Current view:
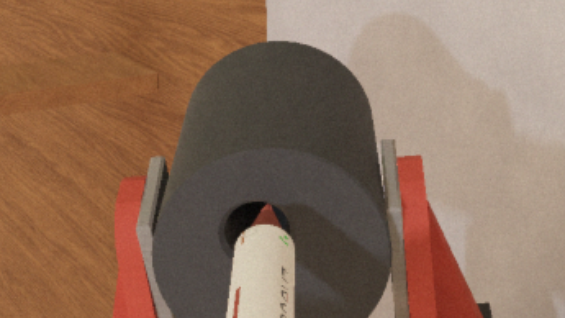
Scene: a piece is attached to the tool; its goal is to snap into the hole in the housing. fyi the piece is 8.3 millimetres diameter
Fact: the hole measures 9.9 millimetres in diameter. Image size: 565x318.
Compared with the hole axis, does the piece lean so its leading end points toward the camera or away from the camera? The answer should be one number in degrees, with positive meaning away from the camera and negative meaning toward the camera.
0
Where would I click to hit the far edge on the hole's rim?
(254, 263)
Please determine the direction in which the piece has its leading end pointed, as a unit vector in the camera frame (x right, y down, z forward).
[-0.02, -0.28, 0.96]
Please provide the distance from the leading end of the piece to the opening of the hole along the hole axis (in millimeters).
0.1
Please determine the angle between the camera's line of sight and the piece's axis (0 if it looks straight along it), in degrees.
29
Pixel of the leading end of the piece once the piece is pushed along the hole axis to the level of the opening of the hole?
(267, 206)
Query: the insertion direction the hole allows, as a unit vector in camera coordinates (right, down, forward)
[-0.02, -0.28, 0.96]
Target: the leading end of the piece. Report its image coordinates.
(267, 206)
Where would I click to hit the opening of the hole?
(257, 234)
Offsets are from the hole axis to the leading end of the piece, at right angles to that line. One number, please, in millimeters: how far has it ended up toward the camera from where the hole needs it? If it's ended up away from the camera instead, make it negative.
+4.8 mm
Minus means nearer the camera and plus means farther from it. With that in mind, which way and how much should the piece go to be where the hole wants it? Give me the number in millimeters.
+4.8 mm
